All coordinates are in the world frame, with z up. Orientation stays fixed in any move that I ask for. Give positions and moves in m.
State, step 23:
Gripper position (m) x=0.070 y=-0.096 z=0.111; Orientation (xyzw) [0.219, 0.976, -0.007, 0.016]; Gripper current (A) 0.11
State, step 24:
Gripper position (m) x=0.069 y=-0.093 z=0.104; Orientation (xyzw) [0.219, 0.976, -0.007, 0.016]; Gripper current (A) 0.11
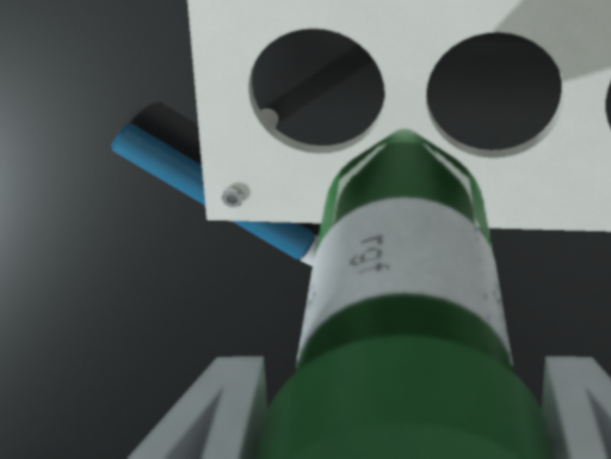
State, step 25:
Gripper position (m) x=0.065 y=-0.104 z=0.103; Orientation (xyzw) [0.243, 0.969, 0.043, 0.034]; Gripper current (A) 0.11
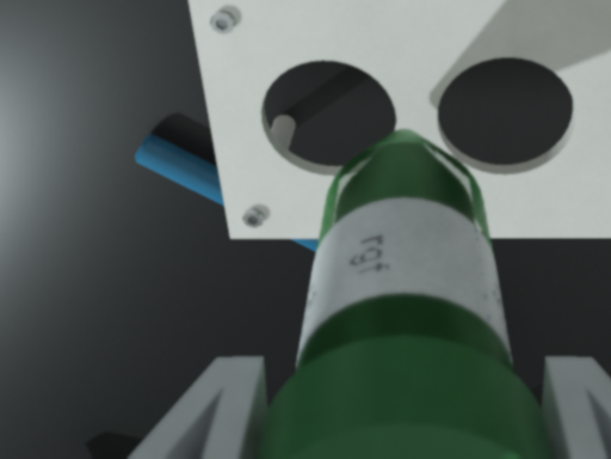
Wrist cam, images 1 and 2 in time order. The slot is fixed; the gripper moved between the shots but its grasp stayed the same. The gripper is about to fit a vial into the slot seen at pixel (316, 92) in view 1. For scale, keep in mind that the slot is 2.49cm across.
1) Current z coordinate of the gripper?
0.103 m
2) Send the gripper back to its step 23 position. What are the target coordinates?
x=0.070 y=-0.096 z=0.111
